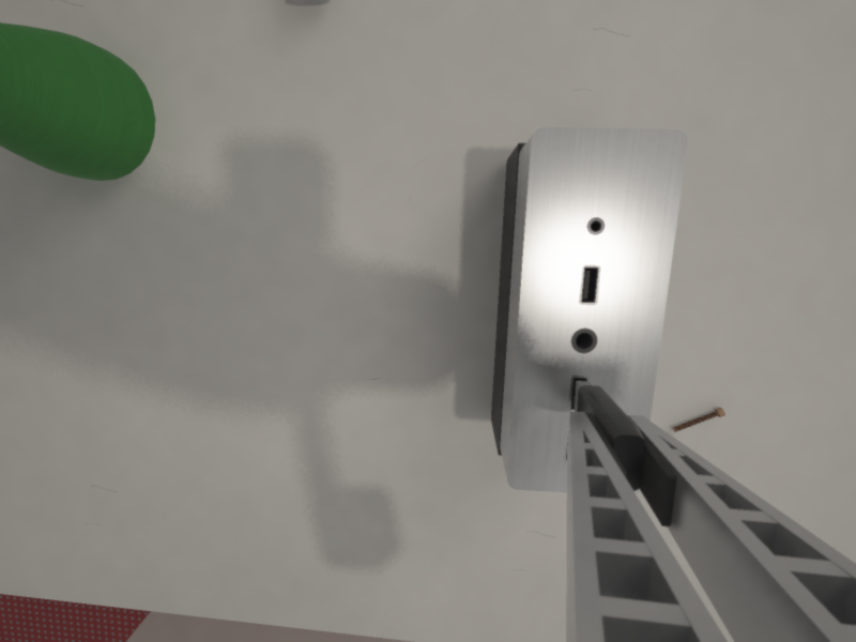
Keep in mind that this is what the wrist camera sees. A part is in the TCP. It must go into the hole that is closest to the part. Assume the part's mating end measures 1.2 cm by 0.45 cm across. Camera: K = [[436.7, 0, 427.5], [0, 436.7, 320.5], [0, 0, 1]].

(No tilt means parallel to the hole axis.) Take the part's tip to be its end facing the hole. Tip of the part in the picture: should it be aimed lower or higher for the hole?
higher
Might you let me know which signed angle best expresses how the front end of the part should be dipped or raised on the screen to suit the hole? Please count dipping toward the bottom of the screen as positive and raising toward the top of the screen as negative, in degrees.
-3°
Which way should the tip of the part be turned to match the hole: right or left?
Left
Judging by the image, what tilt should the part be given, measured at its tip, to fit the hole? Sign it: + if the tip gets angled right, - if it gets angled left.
-4°
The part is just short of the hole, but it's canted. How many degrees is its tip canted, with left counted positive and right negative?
-4°
